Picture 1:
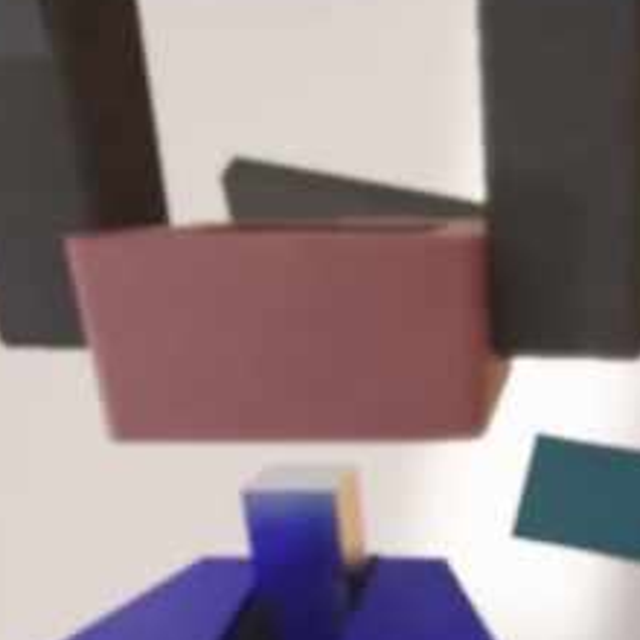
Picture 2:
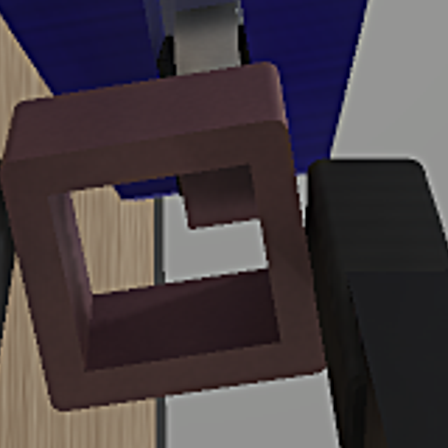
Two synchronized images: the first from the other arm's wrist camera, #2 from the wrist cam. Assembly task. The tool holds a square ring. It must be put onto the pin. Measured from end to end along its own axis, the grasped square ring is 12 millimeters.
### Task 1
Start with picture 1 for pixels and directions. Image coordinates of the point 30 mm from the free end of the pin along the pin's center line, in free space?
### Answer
(247, 48)

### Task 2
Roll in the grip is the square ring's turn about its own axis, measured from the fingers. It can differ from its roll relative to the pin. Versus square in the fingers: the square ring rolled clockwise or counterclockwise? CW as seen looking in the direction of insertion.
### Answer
Counterclockwise

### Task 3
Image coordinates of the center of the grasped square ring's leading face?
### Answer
(341, 403)

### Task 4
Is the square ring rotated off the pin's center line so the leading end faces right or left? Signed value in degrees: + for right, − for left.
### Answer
0

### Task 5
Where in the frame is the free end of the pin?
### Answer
(301, 476)

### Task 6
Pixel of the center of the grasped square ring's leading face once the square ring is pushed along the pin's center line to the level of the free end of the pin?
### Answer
(350, 488)

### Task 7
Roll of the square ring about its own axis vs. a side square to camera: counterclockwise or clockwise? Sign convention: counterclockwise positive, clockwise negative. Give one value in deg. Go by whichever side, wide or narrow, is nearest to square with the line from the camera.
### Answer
-15

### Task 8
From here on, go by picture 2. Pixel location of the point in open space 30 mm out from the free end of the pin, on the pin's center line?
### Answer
(231, 375)

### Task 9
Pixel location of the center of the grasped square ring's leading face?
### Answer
(166, 199)

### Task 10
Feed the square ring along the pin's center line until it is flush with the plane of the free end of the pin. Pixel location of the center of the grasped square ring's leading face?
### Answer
(166, 166)

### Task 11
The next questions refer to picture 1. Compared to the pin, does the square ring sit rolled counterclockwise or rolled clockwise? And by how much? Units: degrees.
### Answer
0°

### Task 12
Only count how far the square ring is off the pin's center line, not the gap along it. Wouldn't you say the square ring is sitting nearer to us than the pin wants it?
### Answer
Yes

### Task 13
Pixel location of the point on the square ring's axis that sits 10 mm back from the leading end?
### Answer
(325, 260)

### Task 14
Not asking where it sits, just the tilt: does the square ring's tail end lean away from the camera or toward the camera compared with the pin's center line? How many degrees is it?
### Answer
0°

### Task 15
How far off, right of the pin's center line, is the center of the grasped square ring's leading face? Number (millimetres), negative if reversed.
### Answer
+4

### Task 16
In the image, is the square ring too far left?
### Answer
No

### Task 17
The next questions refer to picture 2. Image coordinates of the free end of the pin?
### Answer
(220, 190)
